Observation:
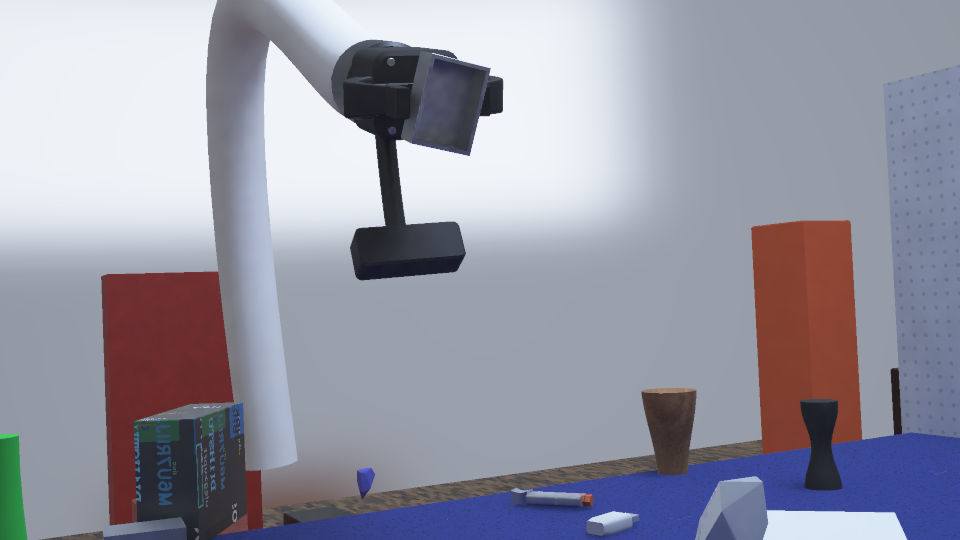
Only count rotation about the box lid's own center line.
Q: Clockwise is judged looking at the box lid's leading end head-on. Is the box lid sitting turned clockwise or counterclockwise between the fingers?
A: Clockwise
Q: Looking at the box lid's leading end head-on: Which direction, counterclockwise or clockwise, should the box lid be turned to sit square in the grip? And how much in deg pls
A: Counterclockwise, 14°
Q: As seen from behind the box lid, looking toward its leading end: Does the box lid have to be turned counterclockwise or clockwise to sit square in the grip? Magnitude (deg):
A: Clockwise, 14°
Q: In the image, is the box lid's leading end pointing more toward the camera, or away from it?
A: Toward
